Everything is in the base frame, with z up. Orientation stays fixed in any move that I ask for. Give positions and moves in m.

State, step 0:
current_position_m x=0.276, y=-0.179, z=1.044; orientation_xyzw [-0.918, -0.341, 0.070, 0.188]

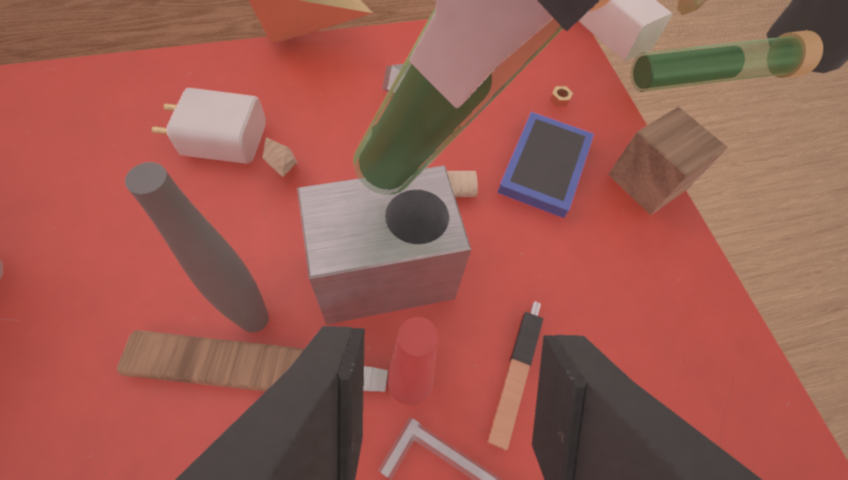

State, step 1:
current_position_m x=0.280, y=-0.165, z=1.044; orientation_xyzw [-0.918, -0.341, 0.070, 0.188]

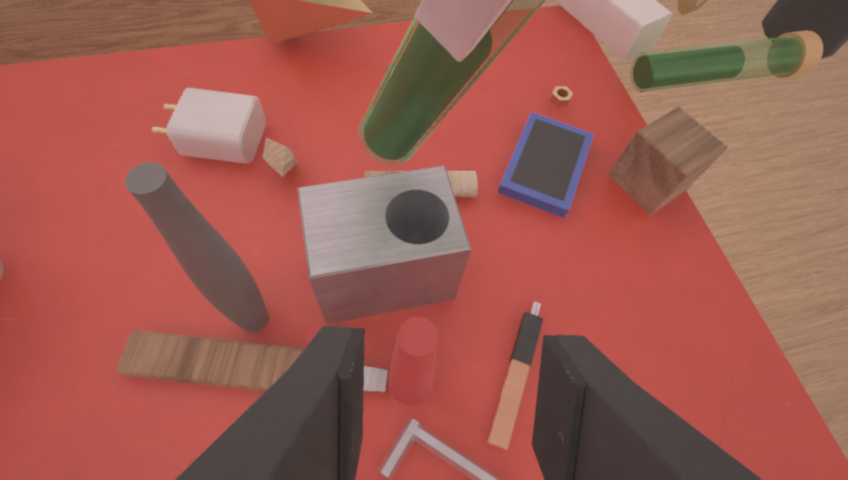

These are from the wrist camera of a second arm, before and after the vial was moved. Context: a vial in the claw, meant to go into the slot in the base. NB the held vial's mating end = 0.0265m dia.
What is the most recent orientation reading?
[-0.918, -0.341, 0.070, 0.188]

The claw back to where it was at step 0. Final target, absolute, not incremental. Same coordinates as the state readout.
x=0.276, y=-0.179, z=1.044

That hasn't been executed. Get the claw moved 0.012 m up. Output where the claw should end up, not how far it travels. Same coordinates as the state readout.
x=0.280, y=-0.165, z=1.056
